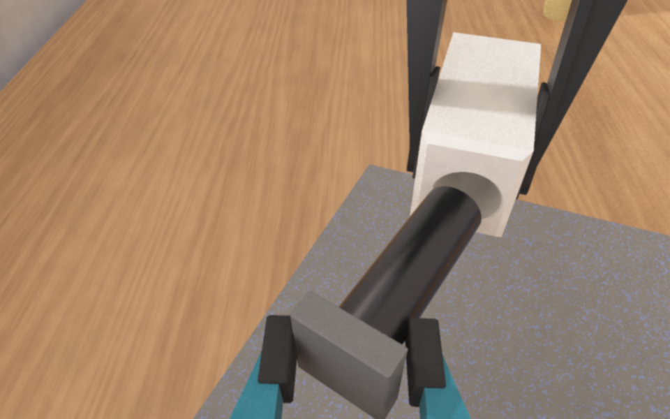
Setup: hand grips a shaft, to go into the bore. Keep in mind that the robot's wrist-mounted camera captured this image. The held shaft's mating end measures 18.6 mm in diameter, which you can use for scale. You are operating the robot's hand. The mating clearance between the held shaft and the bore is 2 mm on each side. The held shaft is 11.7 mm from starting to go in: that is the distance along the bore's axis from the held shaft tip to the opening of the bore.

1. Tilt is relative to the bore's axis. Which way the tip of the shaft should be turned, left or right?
It should be turned to the left.
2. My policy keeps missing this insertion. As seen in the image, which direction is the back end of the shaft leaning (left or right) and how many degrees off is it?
Left, 17 degrees
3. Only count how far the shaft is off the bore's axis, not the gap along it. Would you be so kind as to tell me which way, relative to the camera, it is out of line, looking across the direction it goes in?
Toward the camera
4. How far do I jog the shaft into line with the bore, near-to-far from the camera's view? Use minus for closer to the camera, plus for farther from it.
+6 mm
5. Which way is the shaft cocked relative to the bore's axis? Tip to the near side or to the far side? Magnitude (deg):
1 degree to the far side
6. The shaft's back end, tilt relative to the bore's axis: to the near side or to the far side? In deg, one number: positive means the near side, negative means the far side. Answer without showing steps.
1
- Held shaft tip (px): [452, 210]
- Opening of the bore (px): [465, 198]
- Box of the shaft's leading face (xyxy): [426, 186, 481, 233]
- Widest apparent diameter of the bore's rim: 70 px
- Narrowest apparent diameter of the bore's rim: 48 px
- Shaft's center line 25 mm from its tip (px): [414, 263]
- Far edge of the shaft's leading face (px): [448, 230]
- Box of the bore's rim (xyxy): [431, 173, 500, 222]
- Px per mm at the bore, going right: 3.1
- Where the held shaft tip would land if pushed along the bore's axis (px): [458, 185]
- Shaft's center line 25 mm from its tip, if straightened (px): [439, 273]
